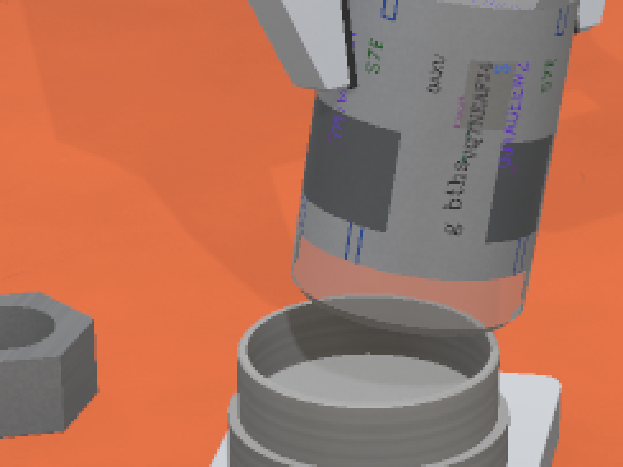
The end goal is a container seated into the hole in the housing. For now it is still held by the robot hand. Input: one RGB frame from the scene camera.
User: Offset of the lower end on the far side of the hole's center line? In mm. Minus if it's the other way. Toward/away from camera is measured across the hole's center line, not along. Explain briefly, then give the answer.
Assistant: Lower end at [405, 298], hole at [368, 347]
Gap along the axis ≈ 9.3 mm
Pushed straight in, it lands at [404, 345]
Its miss has a component of 2.3 px farther from the camera
Scale that way ≈ 2.35 px/mm
Offset = 2.3 / 2.35 = 1.0 mm
Answer: 1.0
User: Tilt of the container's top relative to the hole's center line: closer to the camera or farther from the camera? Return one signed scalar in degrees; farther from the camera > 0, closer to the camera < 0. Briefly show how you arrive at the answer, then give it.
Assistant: If it were straight, the container would be seen about 66° from end-on
It's seen about 72° from end-on
Its top leans 72 - 66 = 6° farther from the camera, so its lower end points closer to the camera
Answer: 6
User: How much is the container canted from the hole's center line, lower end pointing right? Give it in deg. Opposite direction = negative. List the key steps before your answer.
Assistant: Lower end at [405, 298]
50 mm back along its center line: [450, 24]
If it were straight, that would be at [409, 30]
The difference has a component of 41.3 px right
At about 5.8 px/mm, that's 41.3 / 5.8 = 7.1 mm
Its top leans asin(7.1 / 50) = 8° that way, so its lower end points left
Answer: -8
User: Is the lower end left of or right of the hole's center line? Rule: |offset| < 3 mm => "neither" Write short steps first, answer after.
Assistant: Lower end at [405, 298], hole at [368, 347]
Gap along the axis ≈ 9.3 mm
Pushed straight in, it lands at [404, 345]
Its miss has a component of 36.3 px right
Scale that way ≈ 5.47 px/mm
Offset = 36.3 / 5.47 = 6.6 mm
Answer: Right
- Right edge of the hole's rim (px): [491, 348]
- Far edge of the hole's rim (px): [369, 297]
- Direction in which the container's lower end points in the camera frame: [-0.14, 0.88, 0.46]
